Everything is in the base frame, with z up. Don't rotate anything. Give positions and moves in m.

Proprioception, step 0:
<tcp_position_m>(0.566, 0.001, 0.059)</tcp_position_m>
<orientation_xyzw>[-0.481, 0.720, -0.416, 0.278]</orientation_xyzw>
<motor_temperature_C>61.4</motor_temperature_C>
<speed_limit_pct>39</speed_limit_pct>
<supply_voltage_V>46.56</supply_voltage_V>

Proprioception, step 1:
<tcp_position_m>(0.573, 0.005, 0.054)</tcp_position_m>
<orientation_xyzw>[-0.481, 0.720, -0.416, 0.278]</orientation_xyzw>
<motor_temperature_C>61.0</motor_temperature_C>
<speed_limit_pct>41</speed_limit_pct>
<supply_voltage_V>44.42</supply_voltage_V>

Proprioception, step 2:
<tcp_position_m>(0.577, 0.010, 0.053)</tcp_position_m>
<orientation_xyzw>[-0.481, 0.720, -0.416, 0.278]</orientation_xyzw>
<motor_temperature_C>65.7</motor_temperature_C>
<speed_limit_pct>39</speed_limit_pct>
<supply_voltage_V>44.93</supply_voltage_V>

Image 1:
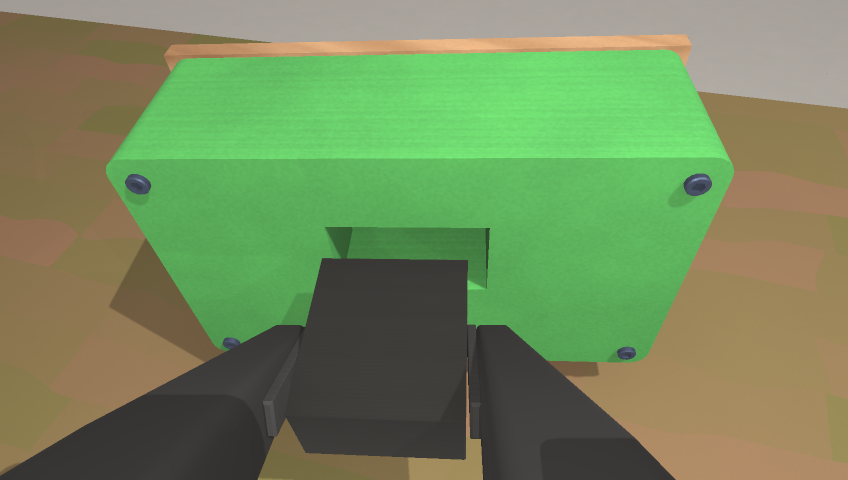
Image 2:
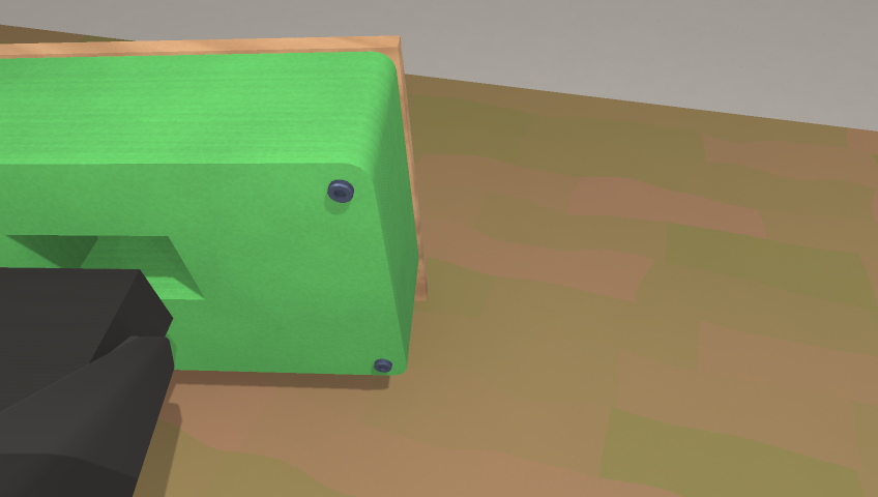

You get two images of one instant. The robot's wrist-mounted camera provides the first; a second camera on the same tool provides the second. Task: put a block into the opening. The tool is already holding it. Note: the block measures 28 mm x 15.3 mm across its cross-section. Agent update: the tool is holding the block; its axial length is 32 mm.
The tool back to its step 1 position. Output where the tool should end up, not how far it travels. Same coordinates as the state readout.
(0.573, 0.005, 0.054)

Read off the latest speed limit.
39%
